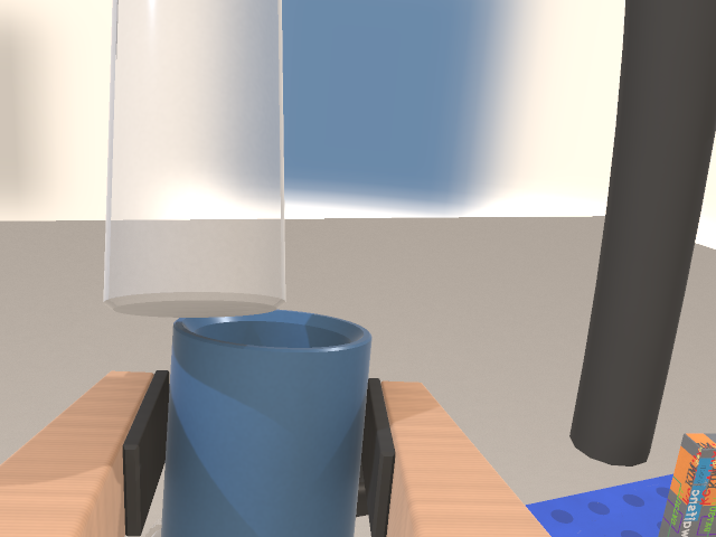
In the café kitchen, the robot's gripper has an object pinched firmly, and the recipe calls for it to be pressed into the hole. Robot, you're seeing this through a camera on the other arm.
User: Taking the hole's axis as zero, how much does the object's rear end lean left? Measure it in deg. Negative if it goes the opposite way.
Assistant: 4
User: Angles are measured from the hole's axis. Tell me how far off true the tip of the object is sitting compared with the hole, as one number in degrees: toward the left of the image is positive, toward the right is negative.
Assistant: -4°
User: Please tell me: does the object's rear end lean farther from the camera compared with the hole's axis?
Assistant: Yes
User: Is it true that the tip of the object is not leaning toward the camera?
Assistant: No
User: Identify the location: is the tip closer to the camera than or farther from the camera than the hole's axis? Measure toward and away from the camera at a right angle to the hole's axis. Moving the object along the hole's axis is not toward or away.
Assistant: Closer
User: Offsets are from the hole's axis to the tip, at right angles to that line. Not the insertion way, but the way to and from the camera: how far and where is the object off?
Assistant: 13.6 mm too close to the camera
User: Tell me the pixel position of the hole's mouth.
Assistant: (274, 326)
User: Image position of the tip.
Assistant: (197, 309)
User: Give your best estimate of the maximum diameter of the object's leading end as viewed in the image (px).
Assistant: 164
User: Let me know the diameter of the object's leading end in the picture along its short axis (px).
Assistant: 17
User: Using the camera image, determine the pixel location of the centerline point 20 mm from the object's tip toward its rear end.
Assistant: (198, 187)
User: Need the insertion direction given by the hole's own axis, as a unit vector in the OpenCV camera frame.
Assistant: [-0.09, 0.99, 0.11]
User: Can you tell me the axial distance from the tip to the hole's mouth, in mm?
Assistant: 4.7
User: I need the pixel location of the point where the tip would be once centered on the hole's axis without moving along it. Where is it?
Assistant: (276, 300)
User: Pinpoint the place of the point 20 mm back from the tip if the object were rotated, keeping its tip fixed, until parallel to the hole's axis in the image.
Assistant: (205, 182)
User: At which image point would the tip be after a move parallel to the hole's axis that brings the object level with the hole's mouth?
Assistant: (195, 339)
